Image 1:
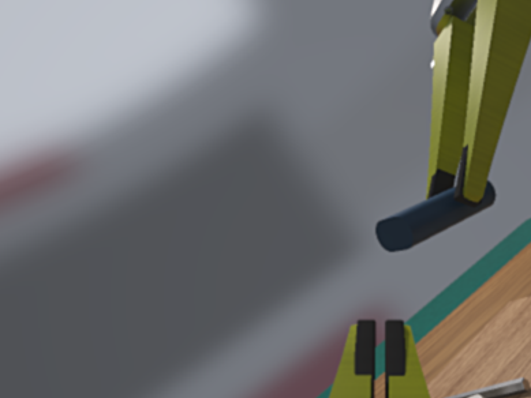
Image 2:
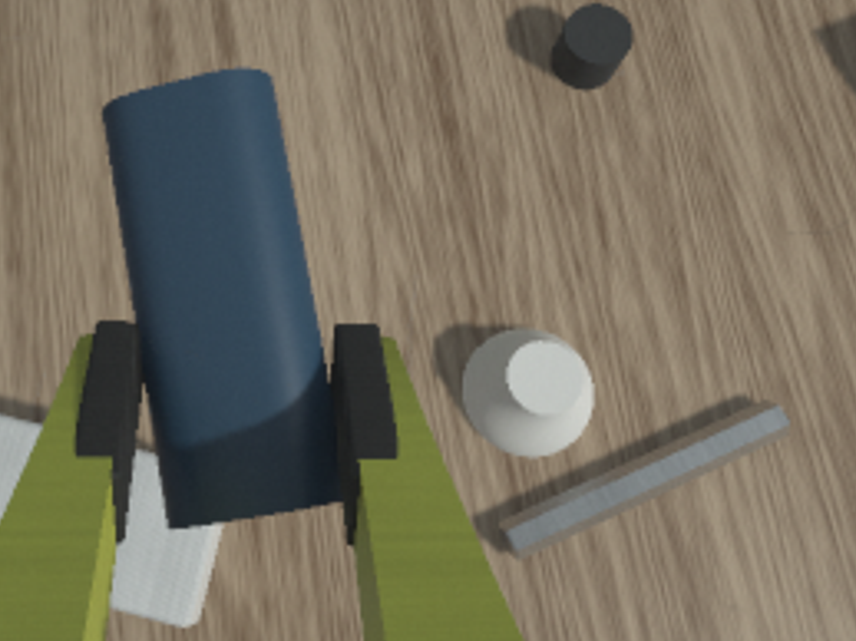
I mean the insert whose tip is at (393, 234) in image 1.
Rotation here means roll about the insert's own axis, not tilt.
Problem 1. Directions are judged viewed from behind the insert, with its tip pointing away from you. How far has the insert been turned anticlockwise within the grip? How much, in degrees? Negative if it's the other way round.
14
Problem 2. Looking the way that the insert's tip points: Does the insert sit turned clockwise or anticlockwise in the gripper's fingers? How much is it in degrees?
Anticlockwise, 14°
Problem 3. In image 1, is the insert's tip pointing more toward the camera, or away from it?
Toward
